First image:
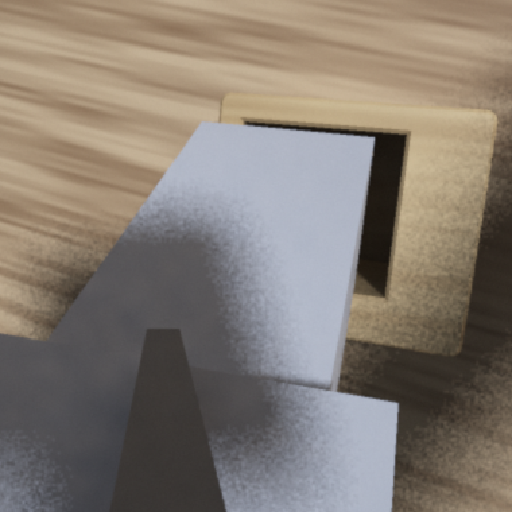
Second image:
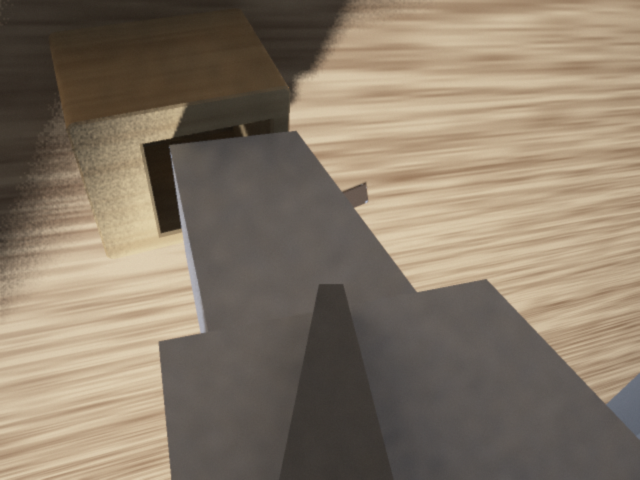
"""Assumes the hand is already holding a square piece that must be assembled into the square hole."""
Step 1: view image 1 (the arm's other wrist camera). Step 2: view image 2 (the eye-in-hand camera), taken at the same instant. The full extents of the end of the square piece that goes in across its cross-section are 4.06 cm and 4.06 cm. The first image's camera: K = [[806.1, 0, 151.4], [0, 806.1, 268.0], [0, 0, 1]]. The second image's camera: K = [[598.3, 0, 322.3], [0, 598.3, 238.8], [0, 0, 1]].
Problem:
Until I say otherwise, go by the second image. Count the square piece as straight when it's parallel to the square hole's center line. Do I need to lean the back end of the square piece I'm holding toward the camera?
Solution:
No.
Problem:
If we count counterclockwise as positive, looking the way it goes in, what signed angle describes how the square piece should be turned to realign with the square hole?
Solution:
2°
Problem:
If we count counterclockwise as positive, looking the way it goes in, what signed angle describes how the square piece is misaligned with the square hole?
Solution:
-2°
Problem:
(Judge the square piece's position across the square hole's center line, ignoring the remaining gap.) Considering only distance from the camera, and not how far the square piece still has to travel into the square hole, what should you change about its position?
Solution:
Move it closer to the camera
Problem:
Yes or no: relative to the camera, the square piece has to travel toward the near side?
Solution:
Yes
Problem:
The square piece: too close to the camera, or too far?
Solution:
Too far
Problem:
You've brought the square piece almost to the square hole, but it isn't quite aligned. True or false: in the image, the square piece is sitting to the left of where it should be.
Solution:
False
